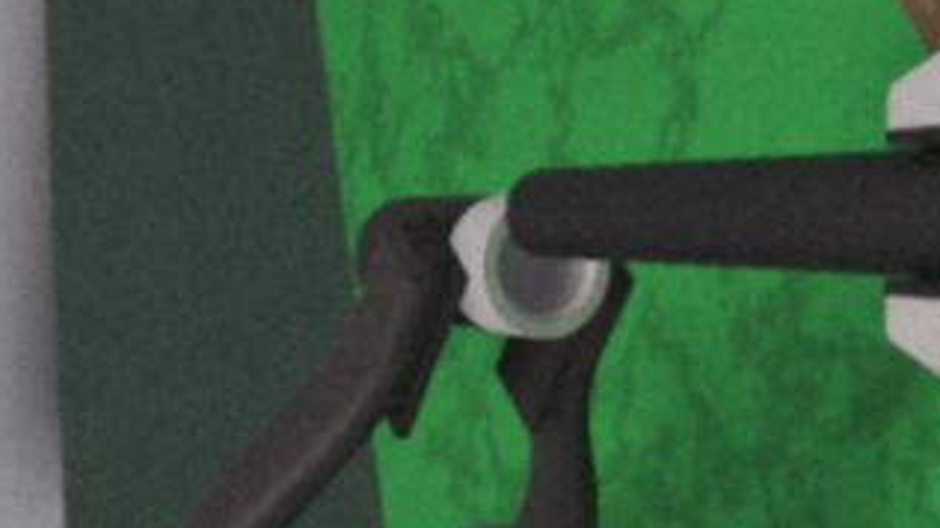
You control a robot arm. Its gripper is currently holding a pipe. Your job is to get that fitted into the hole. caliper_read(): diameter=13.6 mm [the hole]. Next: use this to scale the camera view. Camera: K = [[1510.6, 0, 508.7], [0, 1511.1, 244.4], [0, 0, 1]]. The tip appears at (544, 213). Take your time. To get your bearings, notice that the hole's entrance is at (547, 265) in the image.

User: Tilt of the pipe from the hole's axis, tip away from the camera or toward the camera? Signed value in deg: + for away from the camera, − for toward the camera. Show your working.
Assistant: Tip at (544, 213)
50 mm back along its center line: (829, 213)
If it were straight, that would be at (829, 213)
The difference has a component of 0.0 px away from the camera
At about 9.13 px/mm, that's 0.0 / 9.13 = 0.0 mm
Its tail end leans asin(0.0 / 50) = 0° that way
=> 0

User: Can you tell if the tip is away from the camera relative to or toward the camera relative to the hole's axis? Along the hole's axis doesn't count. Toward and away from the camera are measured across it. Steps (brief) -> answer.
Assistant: Tip at (544, 213), hole at (547, 265)
Gap along the axis ≈ 27.9 mm
Pushed straight in, it lands at (440, 213)
Its miss has a component of 108.5 px toward the camera
Scale that way ≈ 6.62 px/mm
Offset = 108.5 / 6.62 = 16.4 mm
=> Toward

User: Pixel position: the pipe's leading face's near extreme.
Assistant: (504, 211)

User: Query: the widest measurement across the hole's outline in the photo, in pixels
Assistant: 99

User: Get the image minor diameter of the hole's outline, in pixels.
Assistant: 86

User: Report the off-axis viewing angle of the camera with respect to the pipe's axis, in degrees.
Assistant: 29

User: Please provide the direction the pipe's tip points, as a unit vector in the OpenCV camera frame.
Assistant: [-0.47, -0.02, 0.88]

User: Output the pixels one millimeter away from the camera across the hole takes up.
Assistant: 6.4
